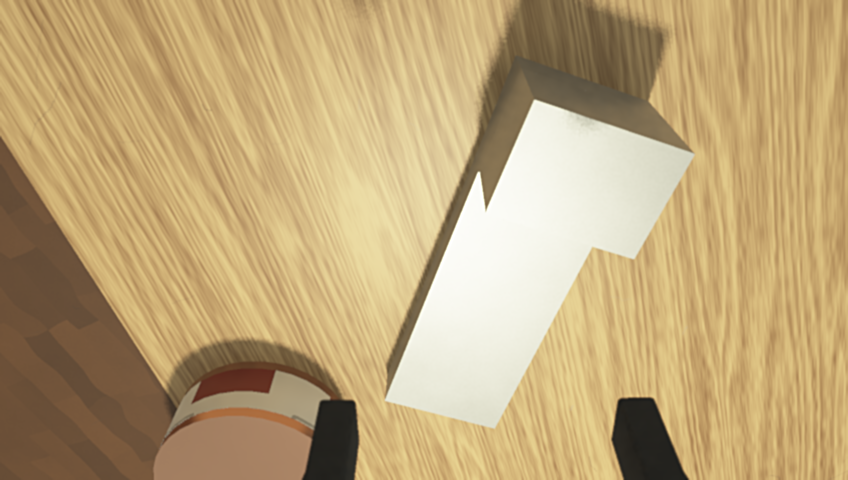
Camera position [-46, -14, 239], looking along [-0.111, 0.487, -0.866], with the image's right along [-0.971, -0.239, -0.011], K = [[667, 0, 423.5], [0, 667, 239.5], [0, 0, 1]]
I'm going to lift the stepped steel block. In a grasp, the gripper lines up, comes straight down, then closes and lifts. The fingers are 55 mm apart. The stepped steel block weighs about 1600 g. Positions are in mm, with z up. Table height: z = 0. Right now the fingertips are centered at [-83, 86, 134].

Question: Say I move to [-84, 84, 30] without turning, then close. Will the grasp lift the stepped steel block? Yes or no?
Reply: No

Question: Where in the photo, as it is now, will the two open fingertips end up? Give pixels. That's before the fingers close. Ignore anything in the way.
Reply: [391, 199] and [549, 197]

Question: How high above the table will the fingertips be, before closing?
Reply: 30 mm
